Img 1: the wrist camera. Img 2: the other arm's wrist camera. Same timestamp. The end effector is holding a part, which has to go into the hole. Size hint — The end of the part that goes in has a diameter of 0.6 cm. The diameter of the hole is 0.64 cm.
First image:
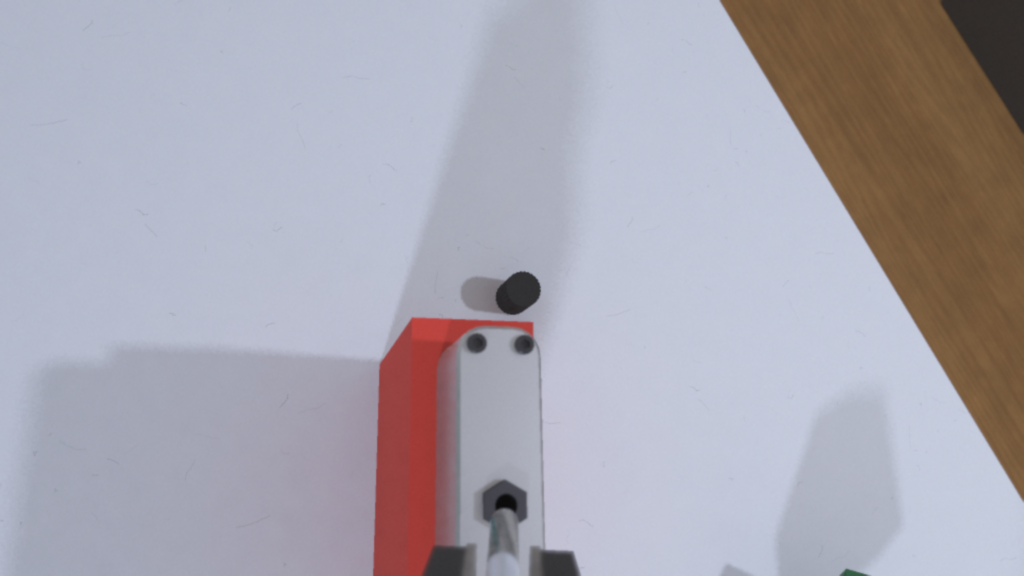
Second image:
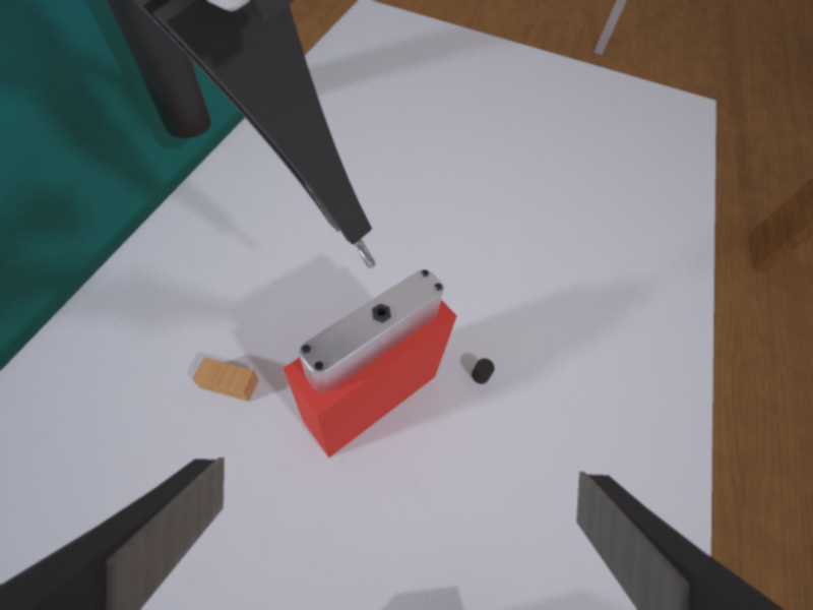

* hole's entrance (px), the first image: (506,505)
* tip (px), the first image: (504,522)
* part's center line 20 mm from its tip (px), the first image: (502,562)
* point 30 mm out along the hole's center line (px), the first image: (540,513)
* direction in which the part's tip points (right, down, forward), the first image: [0.00, -0.04, 1.00]
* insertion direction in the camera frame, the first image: [-0.27, 0.23, 0.94]
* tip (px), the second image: (371,264)
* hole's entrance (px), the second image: (381,312)
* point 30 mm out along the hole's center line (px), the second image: (383,286)
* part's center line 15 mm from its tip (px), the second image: (361,248)
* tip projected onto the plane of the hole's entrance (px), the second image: (370,300)
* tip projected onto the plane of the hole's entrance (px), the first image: (465,509)

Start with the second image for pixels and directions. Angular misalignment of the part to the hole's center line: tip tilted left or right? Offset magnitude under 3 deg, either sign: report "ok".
right

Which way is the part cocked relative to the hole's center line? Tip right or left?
right

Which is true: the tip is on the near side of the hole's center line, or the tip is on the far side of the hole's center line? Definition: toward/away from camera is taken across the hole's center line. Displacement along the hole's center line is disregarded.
far side

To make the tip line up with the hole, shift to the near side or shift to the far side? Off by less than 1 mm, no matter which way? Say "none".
near side
